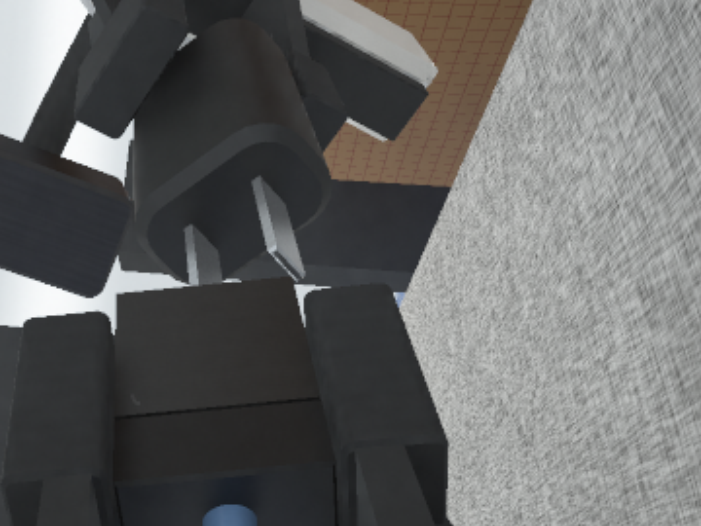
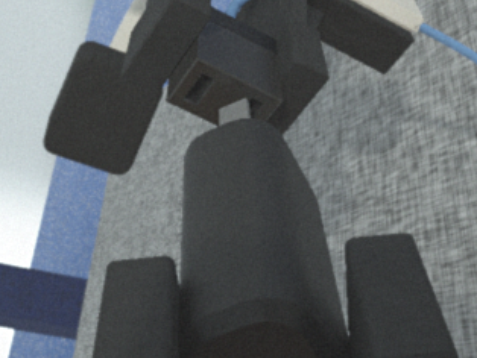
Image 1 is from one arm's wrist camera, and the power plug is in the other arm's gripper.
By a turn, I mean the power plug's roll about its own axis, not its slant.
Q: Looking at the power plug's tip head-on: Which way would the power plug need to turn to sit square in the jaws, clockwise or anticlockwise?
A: Anticlockwise
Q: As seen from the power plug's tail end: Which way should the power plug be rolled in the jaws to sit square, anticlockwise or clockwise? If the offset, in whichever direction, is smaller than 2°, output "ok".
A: Clockwise
